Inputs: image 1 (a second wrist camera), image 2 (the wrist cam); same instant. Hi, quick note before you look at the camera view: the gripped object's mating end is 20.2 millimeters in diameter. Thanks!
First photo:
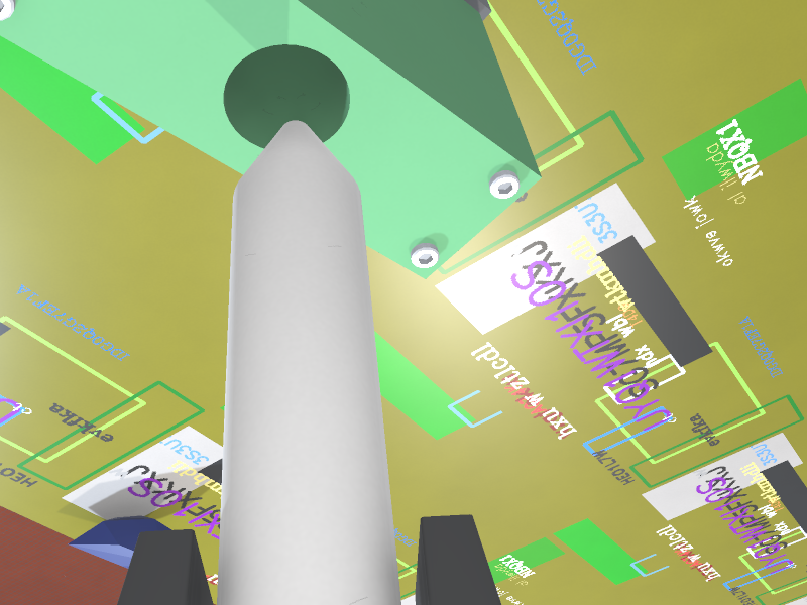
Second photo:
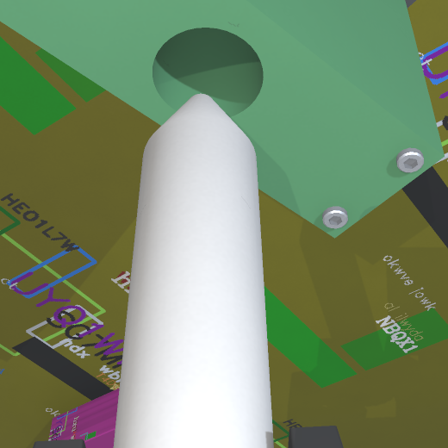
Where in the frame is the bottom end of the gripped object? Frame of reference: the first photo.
(295, 132)
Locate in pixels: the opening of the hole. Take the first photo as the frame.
(287, 101)
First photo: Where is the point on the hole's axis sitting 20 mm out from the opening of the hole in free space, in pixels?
(292, 169)
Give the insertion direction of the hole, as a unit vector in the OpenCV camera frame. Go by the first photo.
[-0.13, -0.71, 0.69]
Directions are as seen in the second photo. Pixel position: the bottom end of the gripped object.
(201, 104)
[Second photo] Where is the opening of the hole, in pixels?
(208, 76)
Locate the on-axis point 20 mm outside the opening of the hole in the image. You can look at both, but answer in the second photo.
(204, 138)
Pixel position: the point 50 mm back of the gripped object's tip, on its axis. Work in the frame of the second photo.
(197, 293)
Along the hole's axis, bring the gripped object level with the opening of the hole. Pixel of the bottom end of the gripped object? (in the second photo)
(203, 75)
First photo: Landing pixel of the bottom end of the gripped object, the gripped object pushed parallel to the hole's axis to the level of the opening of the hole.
(293, 101)
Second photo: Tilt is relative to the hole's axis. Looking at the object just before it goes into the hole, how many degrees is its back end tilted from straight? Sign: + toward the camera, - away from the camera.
+3°
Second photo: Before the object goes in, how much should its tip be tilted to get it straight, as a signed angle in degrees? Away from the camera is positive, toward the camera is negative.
-3°
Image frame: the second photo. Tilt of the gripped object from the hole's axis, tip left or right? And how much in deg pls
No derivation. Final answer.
Left, 2°
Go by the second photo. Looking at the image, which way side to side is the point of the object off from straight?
Left
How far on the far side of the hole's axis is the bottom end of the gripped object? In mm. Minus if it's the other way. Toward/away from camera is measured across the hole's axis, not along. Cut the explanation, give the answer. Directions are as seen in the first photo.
0.0
